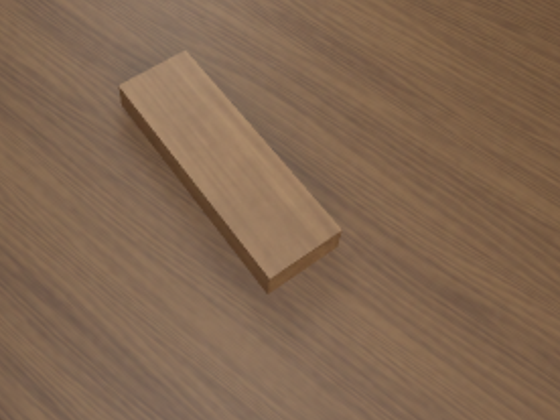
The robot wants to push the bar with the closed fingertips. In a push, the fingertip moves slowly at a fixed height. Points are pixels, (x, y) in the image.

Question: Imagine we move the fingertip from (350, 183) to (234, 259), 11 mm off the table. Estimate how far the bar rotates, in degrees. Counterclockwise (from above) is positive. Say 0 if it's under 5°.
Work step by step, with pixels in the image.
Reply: In the image, it goes mostly left.
The center of mass is at (223, 162).
The push's line passes below the center of mass.
Pushing left, below the center of mass, turns it clockwise.
Answer: -35
